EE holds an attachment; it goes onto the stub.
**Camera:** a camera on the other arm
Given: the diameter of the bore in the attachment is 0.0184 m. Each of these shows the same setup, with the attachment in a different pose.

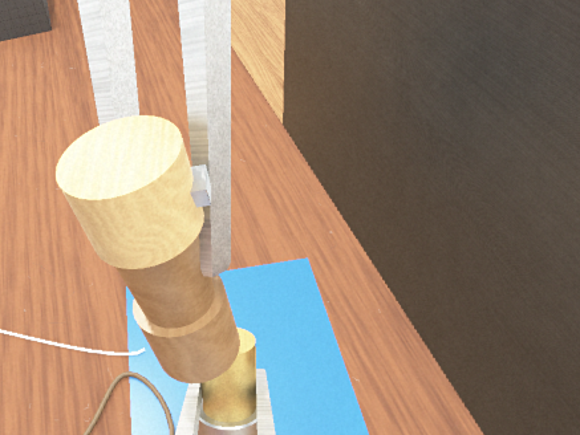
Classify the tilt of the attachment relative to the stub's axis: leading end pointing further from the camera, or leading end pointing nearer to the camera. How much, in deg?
Further, 25°
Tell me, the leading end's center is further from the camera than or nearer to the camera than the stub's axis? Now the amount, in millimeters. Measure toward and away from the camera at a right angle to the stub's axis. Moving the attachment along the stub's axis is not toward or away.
Nearer, 12.1 mm
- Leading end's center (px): (198,347)
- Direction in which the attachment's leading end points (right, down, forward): [0.22, 0.61, 0.76]

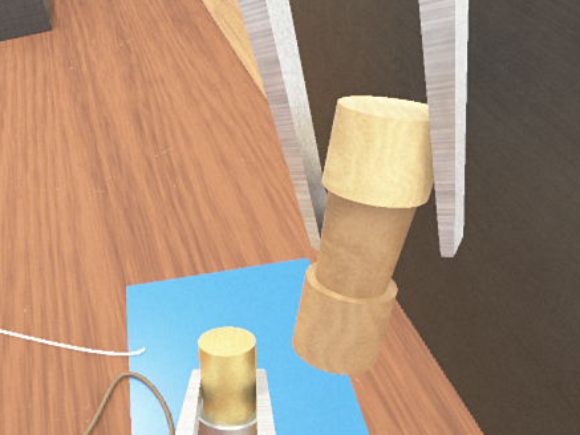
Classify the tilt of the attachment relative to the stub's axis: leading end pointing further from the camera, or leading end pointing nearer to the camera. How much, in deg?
Further, 5°
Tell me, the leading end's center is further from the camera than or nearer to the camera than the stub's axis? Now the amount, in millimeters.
Nearer, 7.0 mm
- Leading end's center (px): (333,348)
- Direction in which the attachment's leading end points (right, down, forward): [-0.08, 0.85, 0.52]

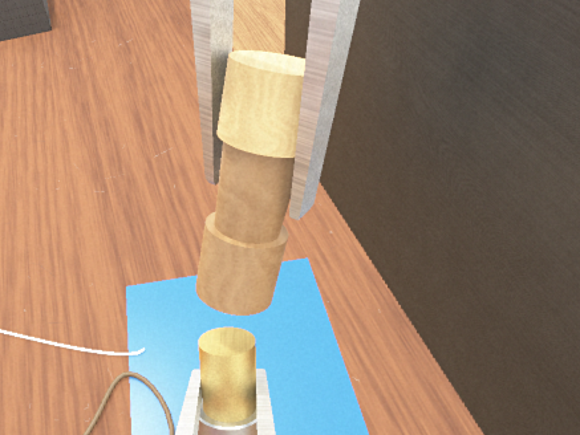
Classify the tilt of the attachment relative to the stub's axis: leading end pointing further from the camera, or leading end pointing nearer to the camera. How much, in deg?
Further, 9°
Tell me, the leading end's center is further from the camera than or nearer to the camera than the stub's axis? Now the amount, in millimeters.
Further, 6.7 mm
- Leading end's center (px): (233,293)
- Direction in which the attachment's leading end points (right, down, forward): [-0.13, 0.81, 0.57]

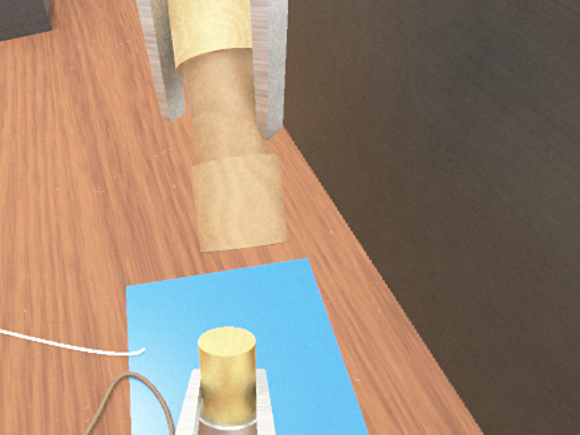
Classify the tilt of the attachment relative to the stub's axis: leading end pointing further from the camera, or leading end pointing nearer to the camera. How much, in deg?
Nearer, 18°
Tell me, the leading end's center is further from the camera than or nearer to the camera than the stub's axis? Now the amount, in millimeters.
Nearer, 4.3 mm
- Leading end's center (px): (244,247)
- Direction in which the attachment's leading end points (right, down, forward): [0.12, 0.98, 0.13]

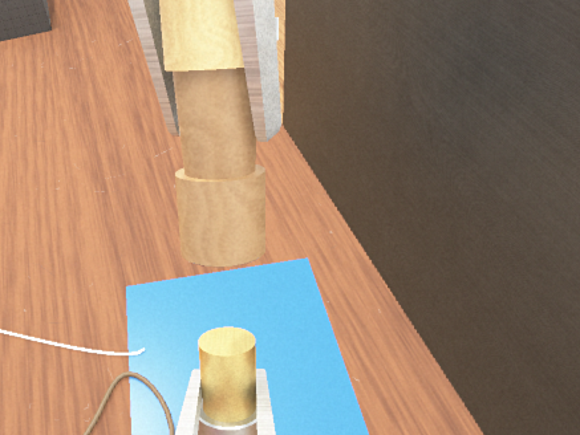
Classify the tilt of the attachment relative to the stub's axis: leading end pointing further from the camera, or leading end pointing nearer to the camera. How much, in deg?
0°
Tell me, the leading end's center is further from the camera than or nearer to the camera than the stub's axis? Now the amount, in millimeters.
0.0 mm
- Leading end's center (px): (223,251)
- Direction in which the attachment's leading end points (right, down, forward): [0.05, 0.90, 0.44]

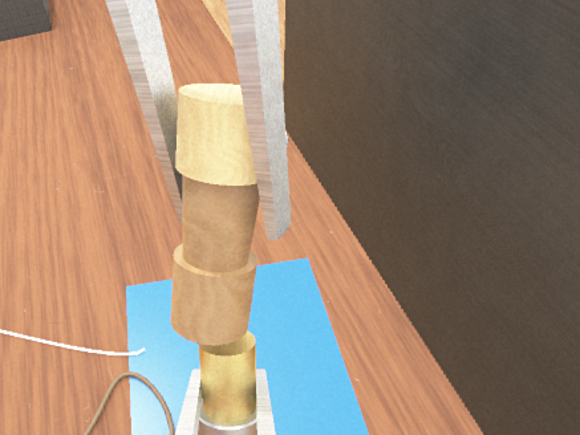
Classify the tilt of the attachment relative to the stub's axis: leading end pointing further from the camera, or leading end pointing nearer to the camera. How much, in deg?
Further, 6°
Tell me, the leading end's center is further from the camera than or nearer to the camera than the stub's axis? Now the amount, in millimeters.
Further, 1.2 mm
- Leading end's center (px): (209,322)
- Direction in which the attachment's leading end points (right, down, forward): [-0.07, 0.85, 0.53]

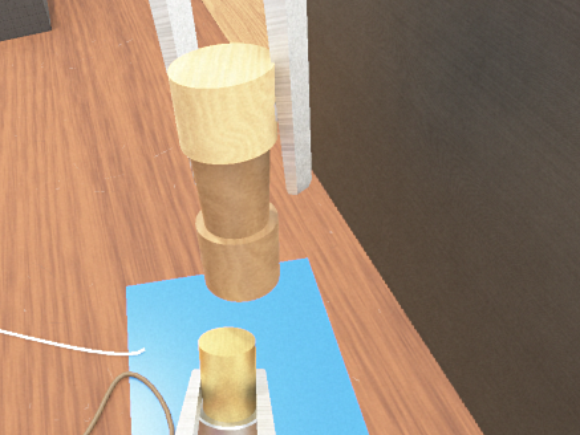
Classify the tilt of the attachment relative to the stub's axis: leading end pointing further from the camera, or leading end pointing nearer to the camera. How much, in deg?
Further, 19°
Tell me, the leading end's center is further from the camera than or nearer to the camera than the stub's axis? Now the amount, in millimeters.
Further, 14.1 mm
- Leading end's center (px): (242,275)
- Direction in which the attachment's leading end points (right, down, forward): [0.12, 0.69, 0.71]
